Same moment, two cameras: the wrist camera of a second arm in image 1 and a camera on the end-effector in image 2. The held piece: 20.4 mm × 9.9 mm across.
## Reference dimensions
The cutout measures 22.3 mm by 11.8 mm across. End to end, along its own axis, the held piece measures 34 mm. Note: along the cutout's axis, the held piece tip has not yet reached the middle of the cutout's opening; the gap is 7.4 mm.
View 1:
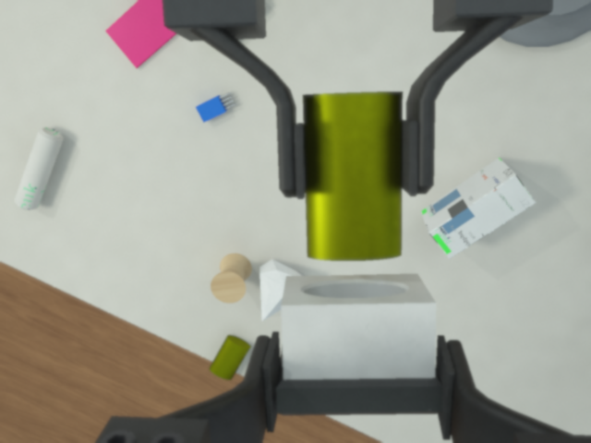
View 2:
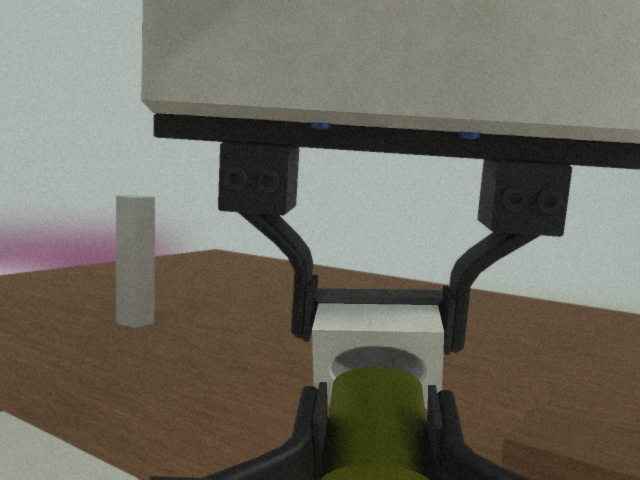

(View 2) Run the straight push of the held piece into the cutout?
Yes. It's lined up and straight, so guide it straight in.

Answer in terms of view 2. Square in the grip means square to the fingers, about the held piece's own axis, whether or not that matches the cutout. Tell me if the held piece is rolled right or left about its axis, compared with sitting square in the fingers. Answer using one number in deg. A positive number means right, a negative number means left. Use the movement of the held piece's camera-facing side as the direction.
0
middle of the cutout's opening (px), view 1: (354,288)
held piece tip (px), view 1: (354,255)
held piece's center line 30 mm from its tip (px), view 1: (352,113)
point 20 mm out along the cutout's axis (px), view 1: (353,197)
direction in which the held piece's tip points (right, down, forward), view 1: [0.03, 0.98, 0.19]
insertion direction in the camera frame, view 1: [0.03, 0.98, 0.19]
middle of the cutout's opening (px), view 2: (377,370)
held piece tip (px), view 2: (377,386)
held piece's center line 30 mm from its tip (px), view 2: (376,473)
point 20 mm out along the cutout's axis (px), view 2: (377,417)
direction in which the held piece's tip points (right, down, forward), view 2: [0.09, -0.29, 0.95]
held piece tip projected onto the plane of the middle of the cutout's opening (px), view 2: (377,370)
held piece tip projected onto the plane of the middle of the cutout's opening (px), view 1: (354,288)
